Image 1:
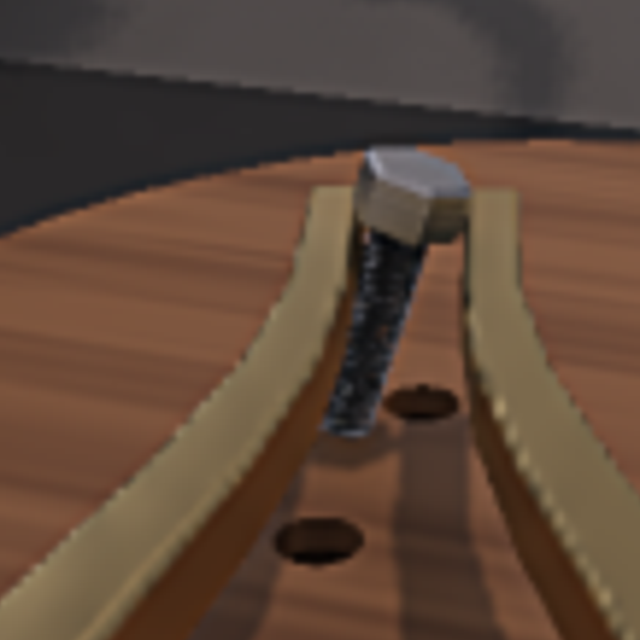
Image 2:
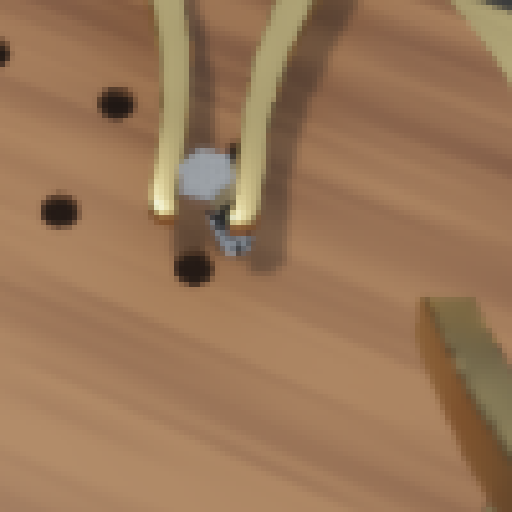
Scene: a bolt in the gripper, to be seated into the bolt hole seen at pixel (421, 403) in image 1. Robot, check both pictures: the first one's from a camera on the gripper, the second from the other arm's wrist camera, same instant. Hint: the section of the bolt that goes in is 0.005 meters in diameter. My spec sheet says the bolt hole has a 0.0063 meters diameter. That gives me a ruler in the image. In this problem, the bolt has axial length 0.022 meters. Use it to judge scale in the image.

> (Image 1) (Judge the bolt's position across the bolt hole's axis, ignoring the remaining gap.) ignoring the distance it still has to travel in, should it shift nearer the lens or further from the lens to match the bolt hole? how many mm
further from the lens, 4.5 mm
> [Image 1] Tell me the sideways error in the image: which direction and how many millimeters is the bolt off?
Left, 6.4 mm
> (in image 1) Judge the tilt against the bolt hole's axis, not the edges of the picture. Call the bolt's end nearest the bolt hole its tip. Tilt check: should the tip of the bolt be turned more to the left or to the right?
right
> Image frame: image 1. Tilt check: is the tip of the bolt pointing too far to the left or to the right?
left
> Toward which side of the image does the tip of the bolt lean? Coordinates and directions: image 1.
Left
